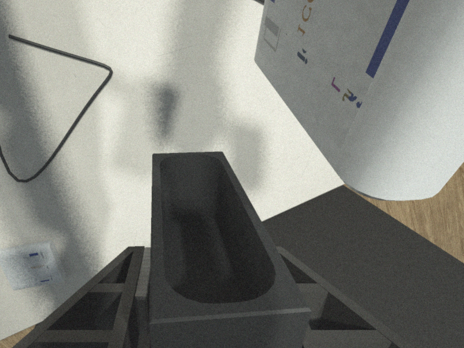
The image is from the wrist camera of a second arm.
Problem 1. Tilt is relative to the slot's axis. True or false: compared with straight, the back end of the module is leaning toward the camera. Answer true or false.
true

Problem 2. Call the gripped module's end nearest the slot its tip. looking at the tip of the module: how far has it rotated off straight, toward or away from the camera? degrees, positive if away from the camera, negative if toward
+14.4°
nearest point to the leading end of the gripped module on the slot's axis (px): [203, 115]
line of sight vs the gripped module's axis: 65.4 degrees
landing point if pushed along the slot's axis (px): [303, 190]

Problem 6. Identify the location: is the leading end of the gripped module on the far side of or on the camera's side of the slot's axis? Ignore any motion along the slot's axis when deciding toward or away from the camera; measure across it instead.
far side

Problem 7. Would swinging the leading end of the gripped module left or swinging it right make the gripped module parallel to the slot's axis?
right

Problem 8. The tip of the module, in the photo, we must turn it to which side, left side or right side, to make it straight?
right
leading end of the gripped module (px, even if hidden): [320, 109]

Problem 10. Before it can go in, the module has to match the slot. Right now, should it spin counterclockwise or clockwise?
clockwise

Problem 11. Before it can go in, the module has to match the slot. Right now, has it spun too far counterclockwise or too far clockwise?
counterclockwise
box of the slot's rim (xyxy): [160, 154, 275, 303]
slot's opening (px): [201, 201]
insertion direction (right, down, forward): [0.00, 0.88, 0.48]

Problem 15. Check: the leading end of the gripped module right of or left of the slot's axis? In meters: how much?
right, 0.0240 m
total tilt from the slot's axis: 15.5 degrees
